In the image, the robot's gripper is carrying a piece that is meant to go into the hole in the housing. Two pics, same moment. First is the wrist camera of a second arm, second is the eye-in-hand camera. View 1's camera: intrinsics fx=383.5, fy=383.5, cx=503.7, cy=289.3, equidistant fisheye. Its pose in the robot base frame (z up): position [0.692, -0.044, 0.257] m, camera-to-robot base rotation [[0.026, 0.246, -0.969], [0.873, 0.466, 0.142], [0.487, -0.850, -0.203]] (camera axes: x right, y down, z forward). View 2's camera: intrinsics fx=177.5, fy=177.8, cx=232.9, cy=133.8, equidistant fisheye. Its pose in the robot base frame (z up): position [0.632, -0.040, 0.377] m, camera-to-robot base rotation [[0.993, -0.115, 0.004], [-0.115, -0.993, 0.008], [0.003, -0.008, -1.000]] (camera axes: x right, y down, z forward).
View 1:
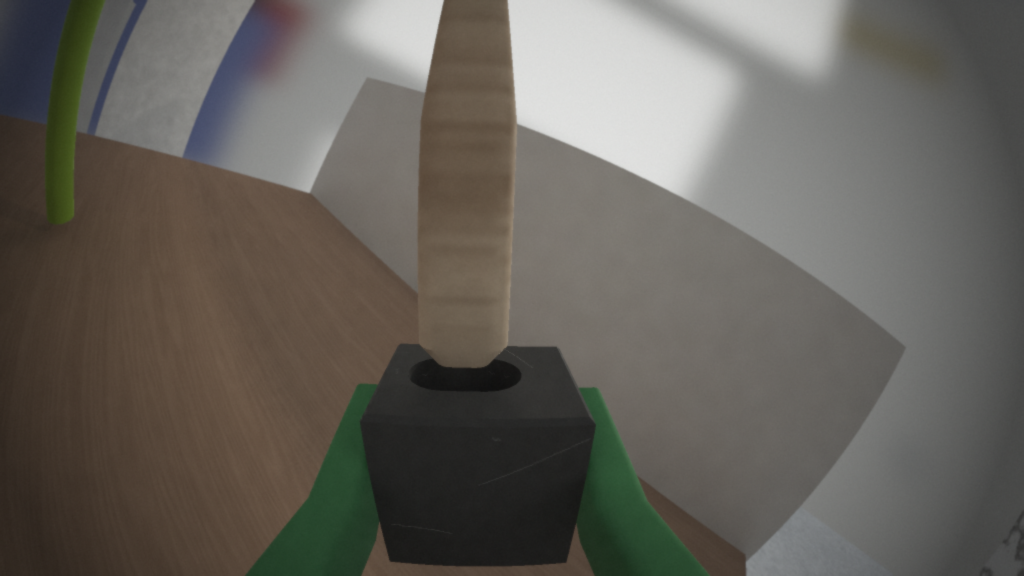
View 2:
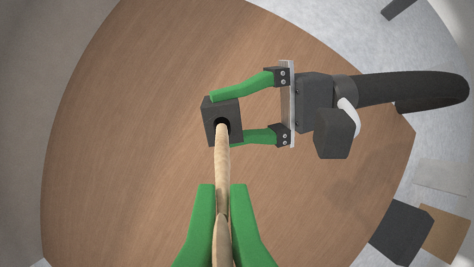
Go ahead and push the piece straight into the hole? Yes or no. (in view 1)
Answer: Yes. It's lined up and straight, so slide it straight in.

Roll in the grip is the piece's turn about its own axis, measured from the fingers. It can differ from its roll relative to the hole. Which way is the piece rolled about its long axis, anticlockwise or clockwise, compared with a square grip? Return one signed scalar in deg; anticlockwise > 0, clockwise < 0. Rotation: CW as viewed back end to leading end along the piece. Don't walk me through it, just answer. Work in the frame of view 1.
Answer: 9.3
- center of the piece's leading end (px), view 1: (463, 361)
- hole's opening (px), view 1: (464, 373)
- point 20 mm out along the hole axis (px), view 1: (465, 273)
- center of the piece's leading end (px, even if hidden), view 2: (222, 130)
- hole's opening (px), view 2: (222, 128)
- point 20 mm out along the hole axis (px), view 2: (222, 139)
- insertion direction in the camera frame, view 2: [-0.06, -0.44, 0.89]
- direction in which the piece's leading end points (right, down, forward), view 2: [-0.05, -0.44, 0.90]
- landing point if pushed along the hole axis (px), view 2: (222, 129)
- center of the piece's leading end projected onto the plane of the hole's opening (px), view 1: (463, 373)

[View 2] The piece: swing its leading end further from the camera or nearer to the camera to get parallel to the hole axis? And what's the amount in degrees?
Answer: nearer, 0.2°
